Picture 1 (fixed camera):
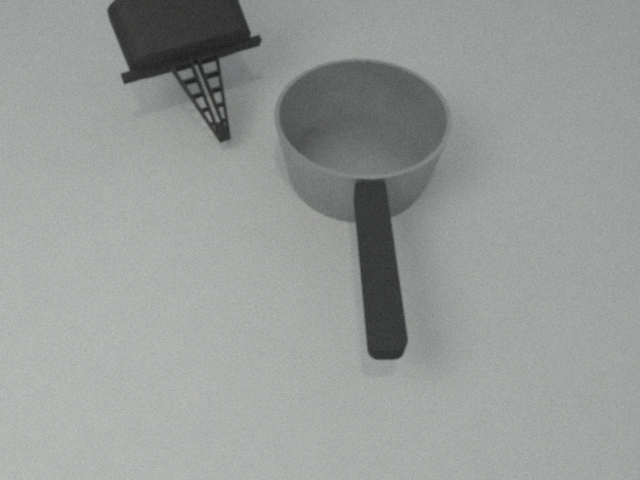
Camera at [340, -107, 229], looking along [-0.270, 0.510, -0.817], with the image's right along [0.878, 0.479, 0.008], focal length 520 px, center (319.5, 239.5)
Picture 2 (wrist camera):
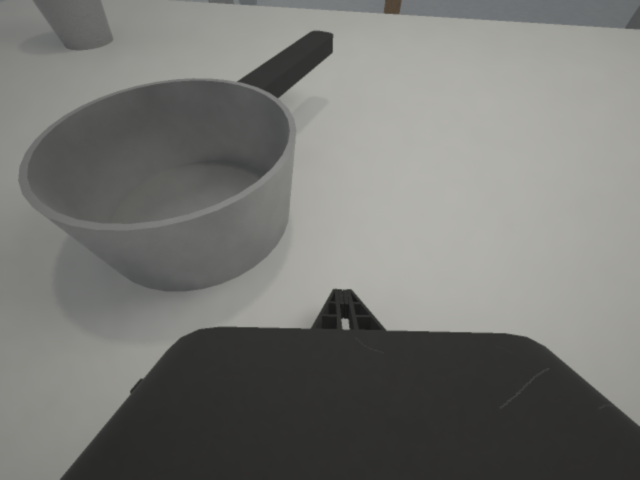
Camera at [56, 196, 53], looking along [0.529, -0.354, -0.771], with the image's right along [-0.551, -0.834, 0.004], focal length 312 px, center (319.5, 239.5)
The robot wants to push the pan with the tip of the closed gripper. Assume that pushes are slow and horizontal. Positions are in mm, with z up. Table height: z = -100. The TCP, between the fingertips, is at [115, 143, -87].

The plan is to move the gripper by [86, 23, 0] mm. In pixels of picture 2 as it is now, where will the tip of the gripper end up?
[230, 212]

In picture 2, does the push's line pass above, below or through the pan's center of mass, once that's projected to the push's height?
Through it

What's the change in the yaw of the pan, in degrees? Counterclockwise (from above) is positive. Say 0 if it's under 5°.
0
